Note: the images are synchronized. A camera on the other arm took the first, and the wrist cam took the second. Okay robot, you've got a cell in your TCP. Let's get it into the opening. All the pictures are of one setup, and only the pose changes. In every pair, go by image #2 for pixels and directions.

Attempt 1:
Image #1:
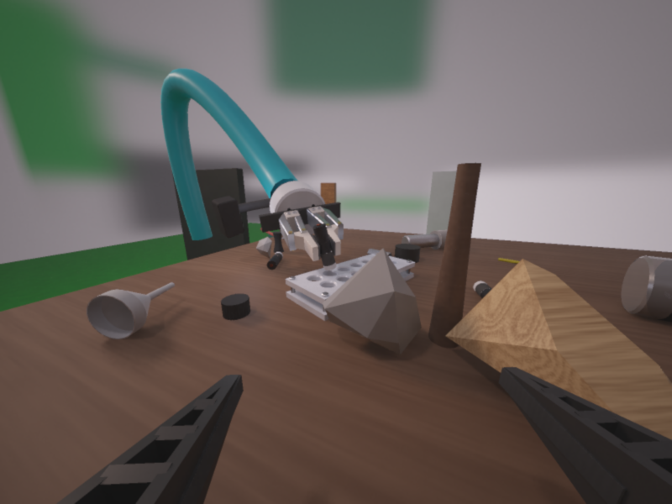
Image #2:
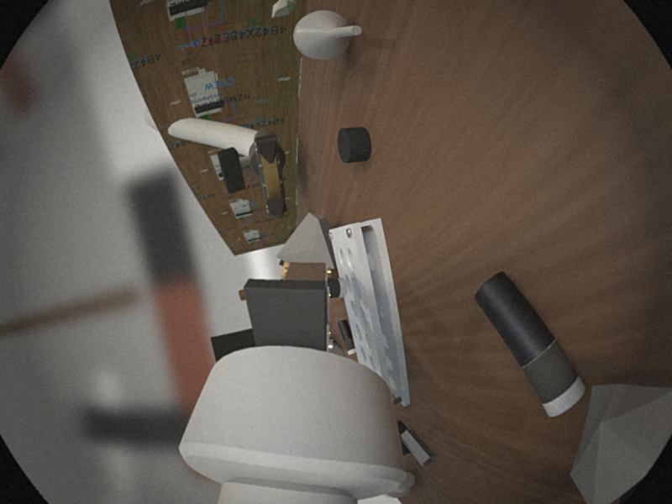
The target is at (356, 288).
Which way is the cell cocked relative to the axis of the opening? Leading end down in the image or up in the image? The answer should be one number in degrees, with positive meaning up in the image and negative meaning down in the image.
-11.8
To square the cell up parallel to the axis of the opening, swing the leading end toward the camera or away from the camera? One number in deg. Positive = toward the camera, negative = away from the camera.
8.7
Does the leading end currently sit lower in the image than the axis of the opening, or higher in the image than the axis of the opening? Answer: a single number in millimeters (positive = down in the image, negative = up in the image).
-3.5
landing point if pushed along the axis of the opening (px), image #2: (354, 284)
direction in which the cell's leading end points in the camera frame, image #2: [0.94, 0.00, 0.34]

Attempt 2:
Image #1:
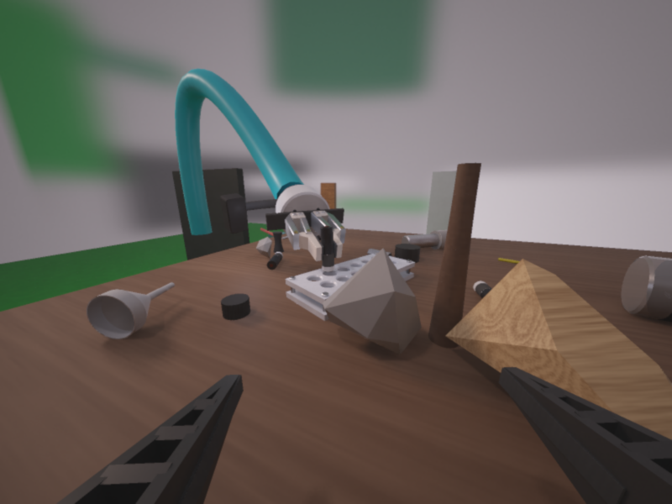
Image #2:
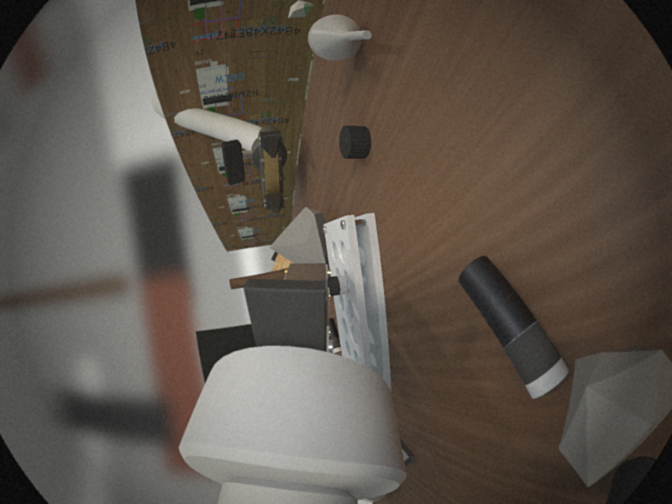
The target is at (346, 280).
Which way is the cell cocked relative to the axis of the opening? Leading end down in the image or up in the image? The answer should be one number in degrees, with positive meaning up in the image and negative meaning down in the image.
-2.1
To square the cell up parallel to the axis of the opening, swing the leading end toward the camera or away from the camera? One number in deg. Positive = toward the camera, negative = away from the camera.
1.3
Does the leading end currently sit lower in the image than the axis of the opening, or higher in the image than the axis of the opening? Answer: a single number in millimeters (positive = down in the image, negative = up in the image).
2.3
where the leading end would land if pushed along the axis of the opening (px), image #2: (348, 283)
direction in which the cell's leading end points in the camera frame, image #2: [0.95, -0.11, 0.29]

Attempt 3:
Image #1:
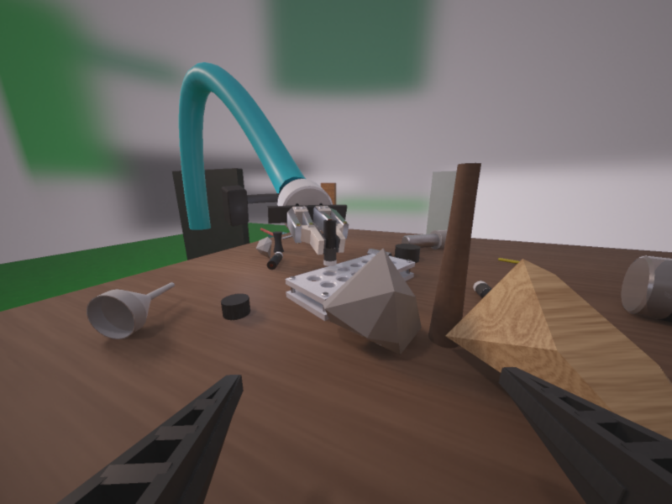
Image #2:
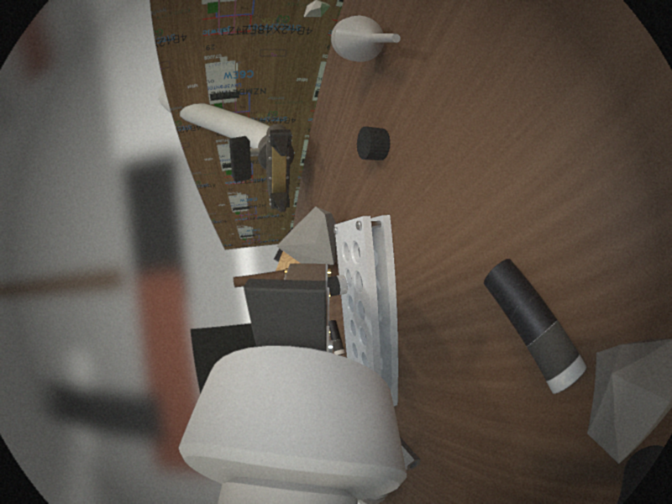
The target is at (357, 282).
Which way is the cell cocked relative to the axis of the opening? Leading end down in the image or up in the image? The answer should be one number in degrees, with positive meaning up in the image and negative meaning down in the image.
0.0
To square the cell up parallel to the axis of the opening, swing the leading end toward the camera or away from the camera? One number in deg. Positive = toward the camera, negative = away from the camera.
0.0
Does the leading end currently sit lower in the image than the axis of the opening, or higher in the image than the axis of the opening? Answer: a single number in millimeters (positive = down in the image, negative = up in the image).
0.0
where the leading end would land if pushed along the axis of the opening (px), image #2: (357, 282)
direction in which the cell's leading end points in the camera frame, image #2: [0.95, -0.11, 0.29]

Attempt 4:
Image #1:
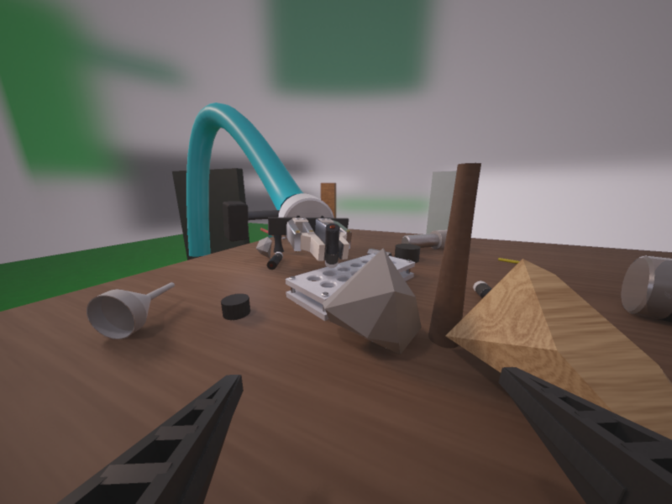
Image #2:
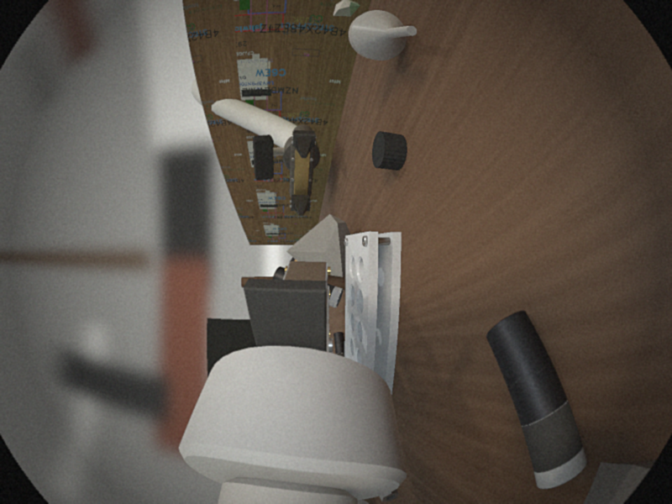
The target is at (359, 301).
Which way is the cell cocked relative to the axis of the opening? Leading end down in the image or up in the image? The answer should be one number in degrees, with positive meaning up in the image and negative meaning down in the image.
-22.0
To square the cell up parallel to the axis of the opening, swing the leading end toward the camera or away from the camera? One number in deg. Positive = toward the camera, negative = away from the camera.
-17.6
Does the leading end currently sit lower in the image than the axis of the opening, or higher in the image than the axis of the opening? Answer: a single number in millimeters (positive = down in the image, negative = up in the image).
-2.7
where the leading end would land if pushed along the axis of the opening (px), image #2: (357, 297)
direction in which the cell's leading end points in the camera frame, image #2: [0.93, 0.31, -0.19]

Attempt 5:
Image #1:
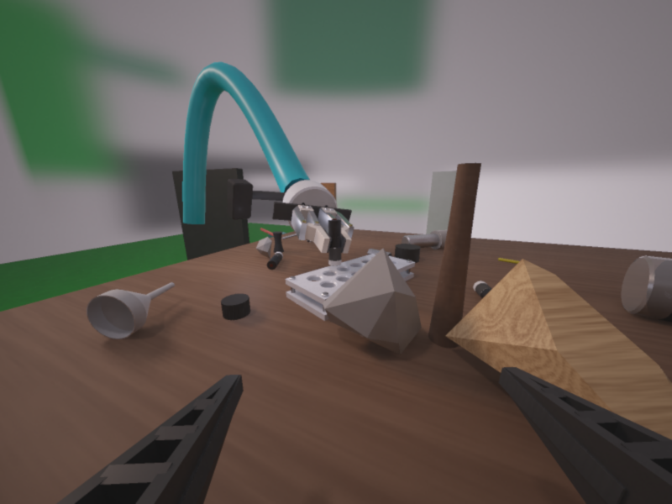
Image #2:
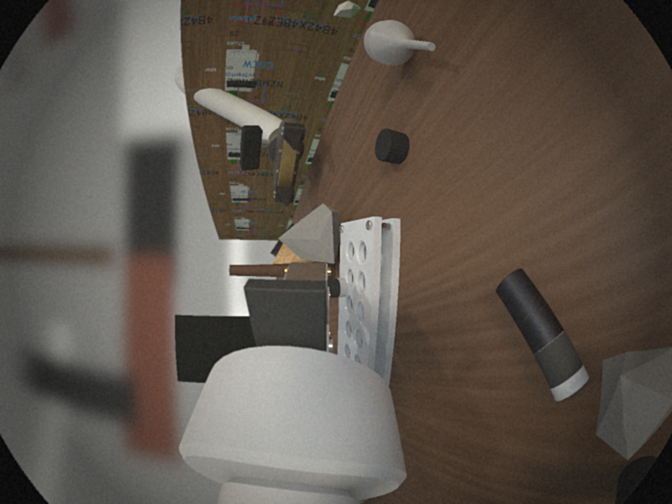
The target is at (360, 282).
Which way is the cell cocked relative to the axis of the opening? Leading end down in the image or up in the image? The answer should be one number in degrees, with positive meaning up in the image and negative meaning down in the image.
0.9
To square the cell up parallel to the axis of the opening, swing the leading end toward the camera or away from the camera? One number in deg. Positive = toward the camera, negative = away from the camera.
1.8
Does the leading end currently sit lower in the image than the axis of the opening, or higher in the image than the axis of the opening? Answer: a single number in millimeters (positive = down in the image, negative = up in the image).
3.1
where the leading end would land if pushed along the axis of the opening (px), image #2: (357, 286)
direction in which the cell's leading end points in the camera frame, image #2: [0.94, 0.00, 0.35]

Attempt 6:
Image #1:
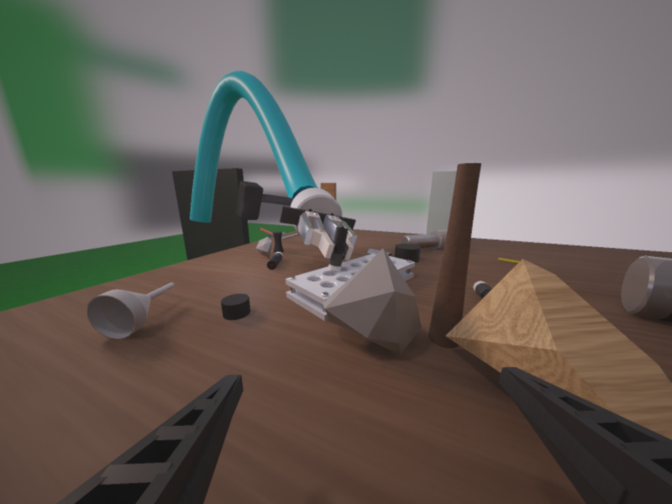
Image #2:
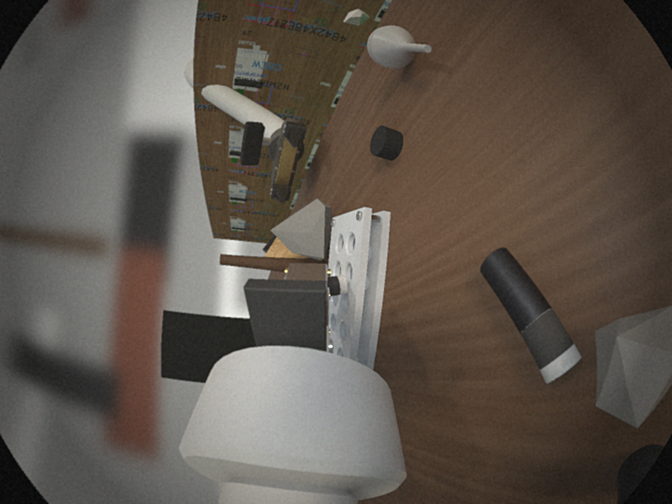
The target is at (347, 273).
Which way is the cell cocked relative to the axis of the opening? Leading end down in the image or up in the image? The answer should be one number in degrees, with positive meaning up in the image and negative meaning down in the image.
10.9
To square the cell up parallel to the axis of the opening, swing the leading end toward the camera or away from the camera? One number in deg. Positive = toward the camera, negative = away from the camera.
-4.3
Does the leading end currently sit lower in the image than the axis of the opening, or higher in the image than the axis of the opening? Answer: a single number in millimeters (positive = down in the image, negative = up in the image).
8.2
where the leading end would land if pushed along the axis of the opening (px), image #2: (347, 284)
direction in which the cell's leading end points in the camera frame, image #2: [0.95, -0.11, 0.29]
